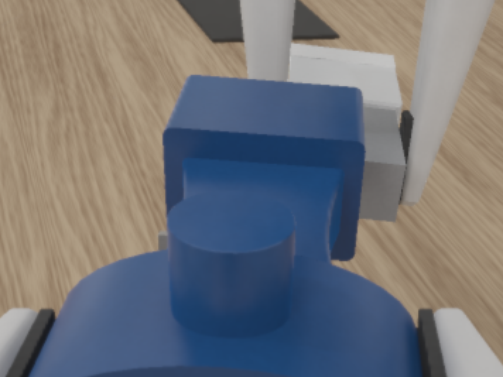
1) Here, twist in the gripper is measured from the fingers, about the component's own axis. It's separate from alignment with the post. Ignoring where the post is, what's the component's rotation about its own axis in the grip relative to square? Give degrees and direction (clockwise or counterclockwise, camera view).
3.7° clockwise

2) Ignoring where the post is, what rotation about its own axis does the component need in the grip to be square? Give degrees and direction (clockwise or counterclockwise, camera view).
3.7° counterclockwise

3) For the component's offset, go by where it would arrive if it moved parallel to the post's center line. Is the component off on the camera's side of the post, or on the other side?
the camera's side

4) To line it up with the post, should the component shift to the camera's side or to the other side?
the other side

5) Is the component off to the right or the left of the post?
It's off to the left.

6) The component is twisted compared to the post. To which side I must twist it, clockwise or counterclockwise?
Clockwise

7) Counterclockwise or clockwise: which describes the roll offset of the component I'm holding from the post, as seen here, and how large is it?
Counterclockwise, 2.8°.

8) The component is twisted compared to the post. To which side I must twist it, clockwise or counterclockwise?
Clockwise
